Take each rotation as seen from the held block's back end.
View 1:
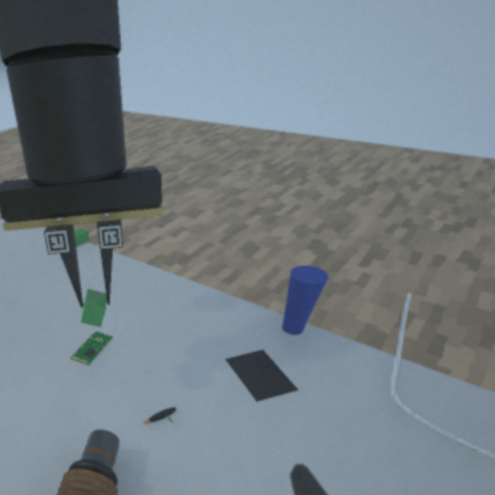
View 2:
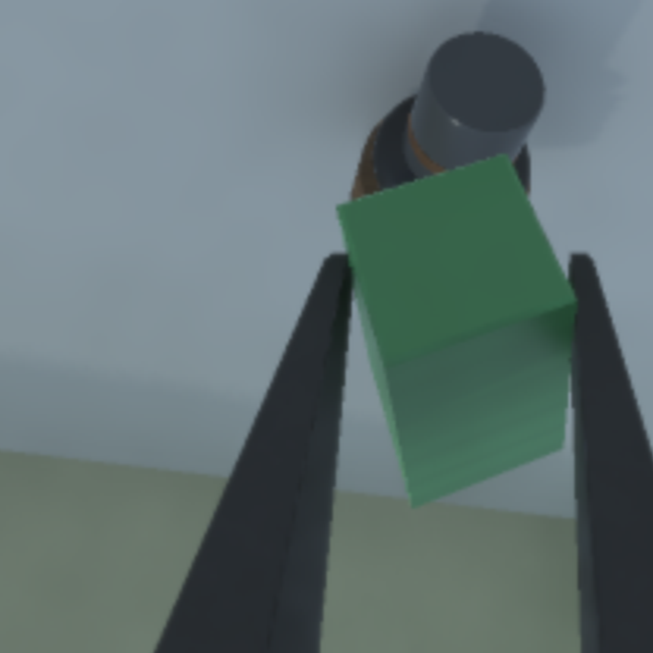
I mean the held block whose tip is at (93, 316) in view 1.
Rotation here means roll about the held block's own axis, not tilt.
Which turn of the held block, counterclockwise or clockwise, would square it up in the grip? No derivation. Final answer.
clockwise

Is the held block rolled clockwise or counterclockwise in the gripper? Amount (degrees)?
counterclockwise, 21°
